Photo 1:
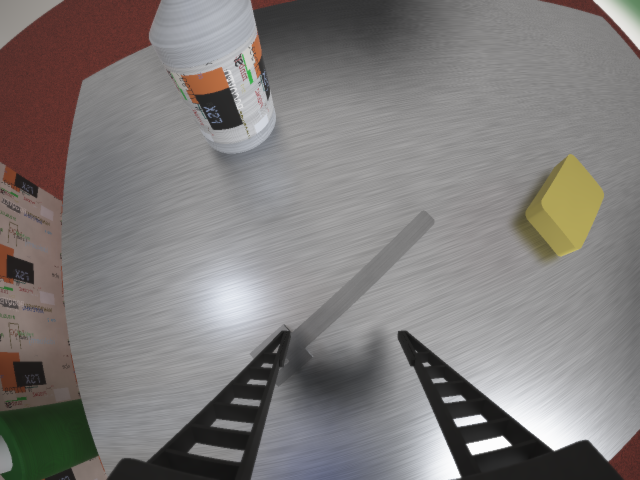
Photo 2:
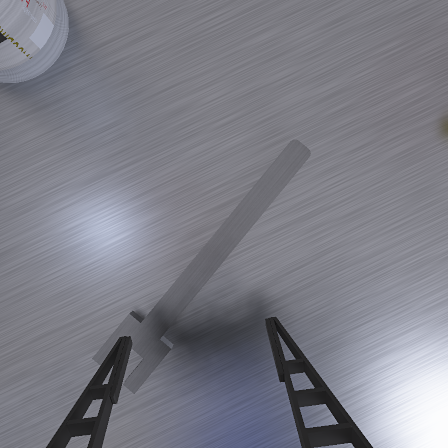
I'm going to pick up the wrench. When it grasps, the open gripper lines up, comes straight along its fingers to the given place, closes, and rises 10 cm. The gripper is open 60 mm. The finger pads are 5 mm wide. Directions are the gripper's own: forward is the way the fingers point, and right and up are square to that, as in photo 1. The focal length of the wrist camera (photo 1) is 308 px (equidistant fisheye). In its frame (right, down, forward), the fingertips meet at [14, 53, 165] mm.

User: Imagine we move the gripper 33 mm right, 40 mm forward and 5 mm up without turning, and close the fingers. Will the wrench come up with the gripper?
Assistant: No.
